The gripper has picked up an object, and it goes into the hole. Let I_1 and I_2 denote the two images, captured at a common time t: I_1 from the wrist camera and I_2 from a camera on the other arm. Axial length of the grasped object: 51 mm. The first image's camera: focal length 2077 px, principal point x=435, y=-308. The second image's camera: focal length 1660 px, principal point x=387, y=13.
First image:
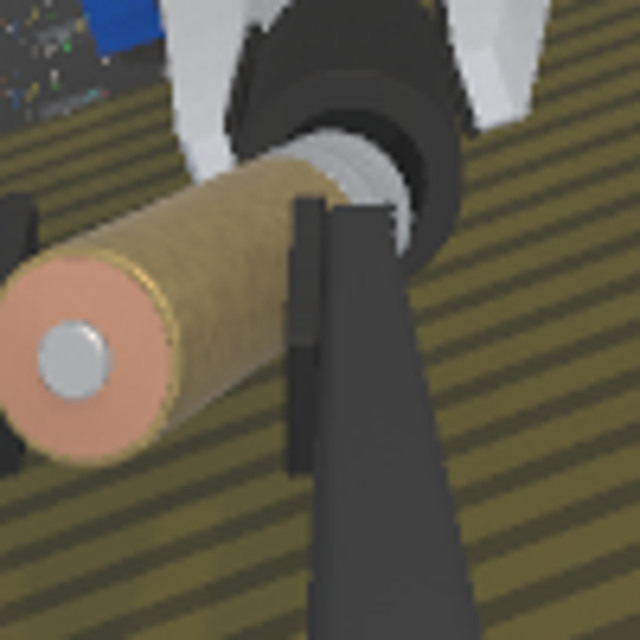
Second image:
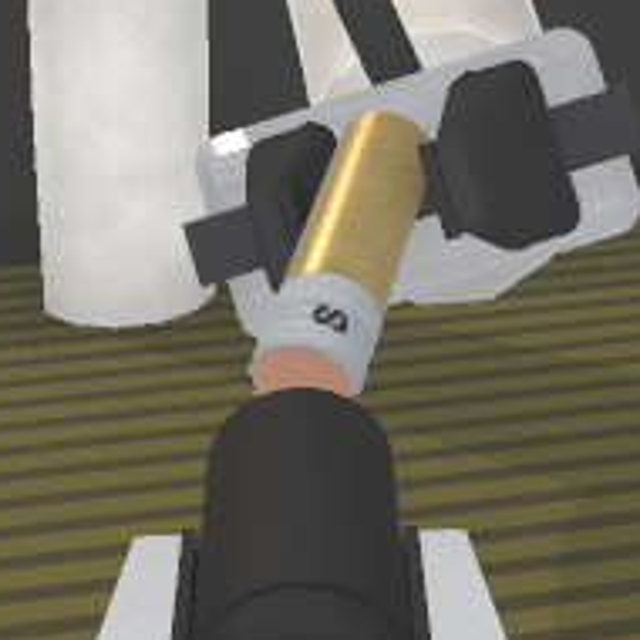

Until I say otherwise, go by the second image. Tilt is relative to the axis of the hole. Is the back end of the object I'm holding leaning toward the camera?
Yes.
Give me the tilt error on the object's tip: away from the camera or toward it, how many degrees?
Away from the camera, 13°
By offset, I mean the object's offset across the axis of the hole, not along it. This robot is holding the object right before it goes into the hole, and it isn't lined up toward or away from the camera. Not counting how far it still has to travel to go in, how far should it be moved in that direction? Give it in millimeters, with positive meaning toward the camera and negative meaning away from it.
-2.2 mm
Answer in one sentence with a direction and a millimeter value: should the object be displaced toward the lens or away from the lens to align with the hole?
It should be displaced 2.2 mm away from the lens.
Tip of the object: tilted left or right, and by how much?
Left by 15°
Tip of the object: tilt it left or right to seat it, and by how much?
Right by 15°
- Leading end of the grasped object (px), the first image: x=335, y=212
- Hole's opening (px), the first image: x=348, y=184
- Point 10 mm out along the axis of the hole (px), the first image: x=347, y=220
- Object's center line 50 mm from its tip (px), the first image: x=78, y=357
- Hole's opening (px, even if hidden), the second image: x=300, y=466
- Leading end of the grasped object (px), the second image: x=302, y=386
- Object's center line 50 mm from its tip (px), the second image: x=387, y=148
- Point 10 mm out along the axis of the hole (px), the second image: x=300, y=418
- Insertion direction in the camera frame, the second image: [0.05, 0.33, -0.94]
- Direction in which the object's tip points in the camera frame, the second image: [-0.21, 0.53, -0.82]
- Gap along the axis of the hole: 13.7 mm
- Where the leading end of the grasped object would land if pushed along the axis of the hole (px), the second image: x=302, y=450
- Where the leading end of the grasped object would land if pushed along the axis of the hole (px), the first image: x=338, y=163
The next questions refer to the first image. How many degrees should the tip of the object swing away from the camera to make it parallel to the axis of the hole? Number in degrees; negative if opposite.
-7
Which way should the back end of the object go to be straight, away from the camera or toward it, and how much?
Away from the camera, 7 degrees.
